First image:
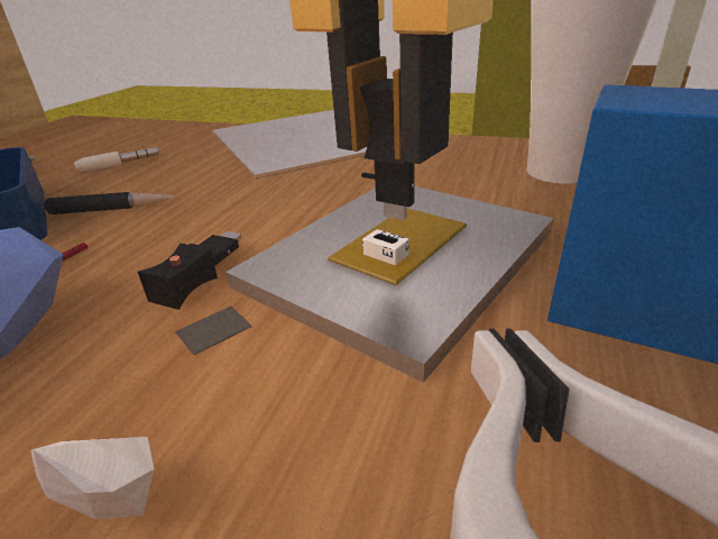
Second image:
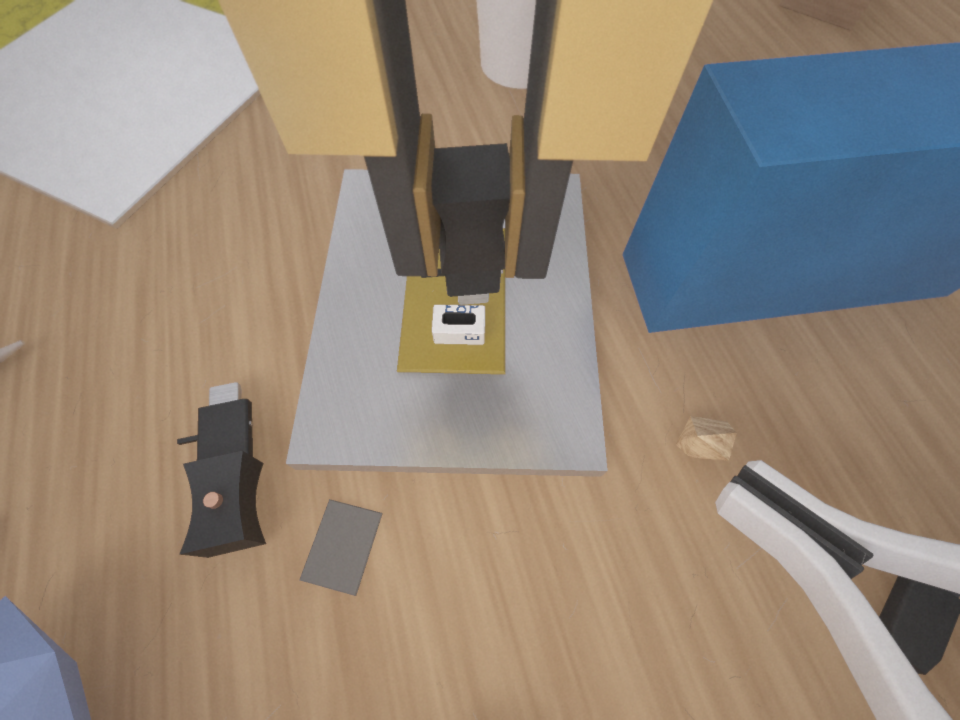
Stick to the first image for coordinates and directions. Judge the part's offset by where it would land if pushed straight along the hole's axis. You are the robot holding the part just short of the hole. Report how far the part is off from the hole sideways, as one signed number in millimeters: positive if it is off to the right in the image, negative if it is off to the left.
+4 mm
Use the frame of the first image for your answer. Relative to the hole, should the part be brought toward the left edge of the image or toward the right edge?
It should be brought toward the left edge.
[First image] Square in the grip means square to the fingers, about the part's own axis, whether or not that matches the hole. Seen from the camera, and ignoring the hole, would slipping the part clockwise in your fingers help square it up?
Yes
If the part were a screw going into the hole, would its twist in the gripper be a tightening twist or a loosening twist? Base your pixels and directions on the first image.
It would be a loosening twist of 7 degrees.
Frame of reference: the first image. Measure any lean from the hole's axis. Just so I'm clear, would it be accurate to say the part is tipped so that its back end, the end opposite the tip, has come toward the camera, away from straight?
Yes
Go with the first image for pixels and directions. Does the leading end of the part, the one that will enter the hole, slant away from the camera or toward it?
away
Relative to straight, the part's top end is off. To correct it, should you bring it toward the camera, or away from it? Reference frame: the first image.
away
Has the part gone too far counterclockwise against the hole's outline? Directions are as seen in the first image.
Yes
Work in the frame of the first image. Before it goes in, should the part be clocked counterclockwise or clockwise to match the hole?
clockwise
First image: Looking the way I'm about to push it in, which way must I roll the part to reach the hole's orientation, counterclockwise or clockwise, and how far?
Clockwise, 7°.
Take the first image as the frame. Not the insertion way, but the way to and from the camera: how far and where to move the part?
3 mm farther from the camera
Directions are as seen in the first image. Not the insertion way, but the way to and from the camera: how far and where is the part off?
3 mm too close to the camera
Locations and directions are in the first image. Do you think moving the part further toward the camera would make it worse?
Yes
